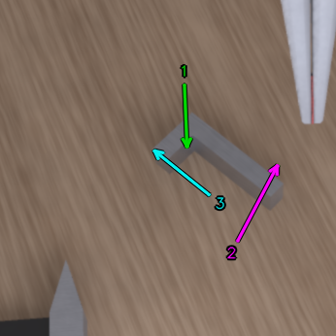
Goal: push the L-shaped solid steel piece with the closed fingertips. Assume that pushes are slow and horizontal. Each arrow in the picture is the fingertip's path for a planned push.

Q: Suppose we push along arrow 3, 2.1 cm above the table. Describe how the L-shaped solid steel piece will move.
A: It slides, and turns clockwise by about 20° (seen from above).
